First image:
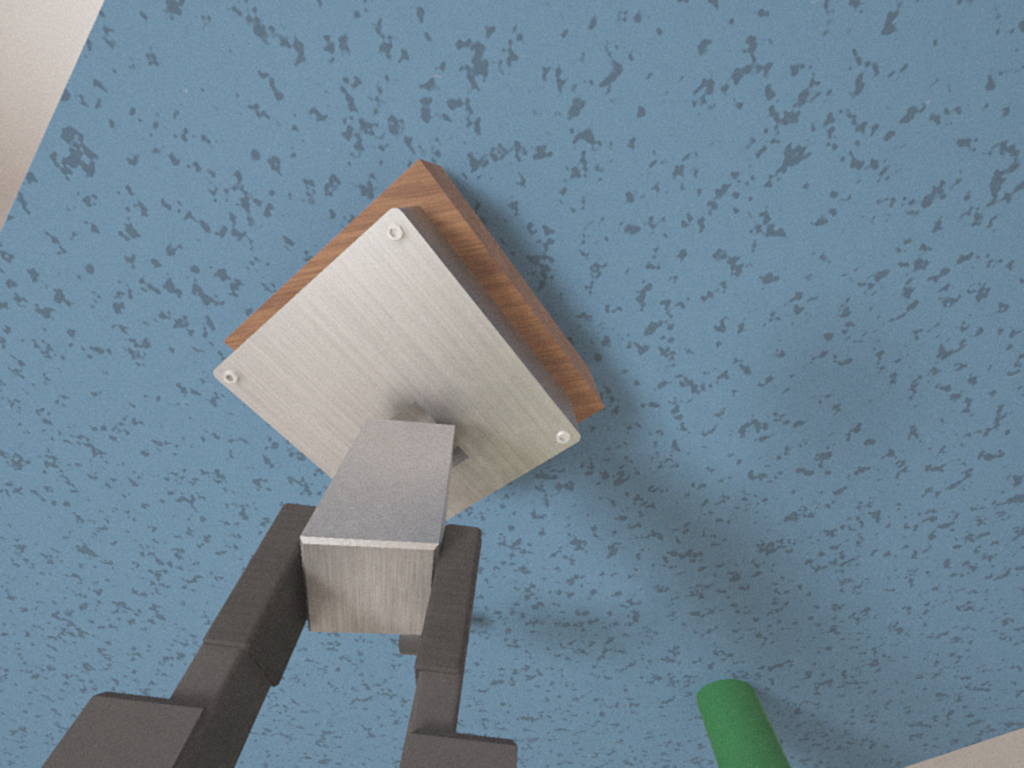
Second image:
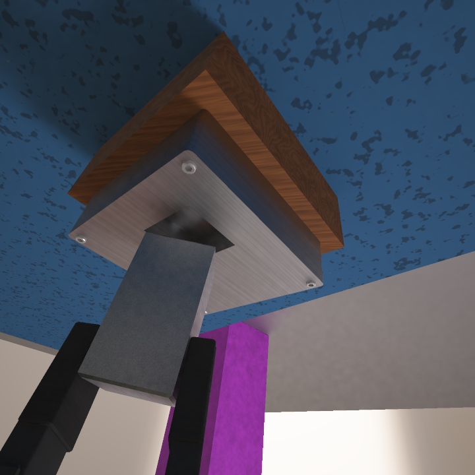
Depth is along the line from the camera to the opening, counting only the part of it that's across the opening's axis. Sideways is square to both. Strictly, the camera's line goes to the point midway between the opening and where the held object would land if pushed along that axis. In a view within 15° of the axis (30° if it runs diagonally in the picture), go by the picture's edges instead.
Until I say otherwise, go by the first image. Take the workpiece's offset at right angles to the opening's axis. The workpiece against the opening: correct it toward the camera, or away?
away
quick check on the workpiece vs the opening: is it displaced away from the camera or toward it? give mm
toward the camera, 4 mm
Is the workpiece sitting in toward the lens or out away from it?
in
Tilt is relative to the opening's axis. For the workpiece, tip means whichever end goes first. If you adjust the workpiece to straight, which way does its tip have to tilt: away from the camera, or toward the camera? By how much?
Toward the camera, 4 degrees
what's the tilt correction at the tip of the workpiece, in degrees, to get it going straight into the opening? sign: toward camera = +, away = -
+4°
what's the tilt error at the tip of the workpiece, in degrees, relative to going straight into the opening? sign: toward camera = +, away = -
-4°
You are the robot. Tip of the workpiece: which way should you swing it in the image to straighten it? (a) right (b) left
a
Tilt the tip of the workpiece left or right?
Right
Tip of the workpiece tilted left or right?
Left
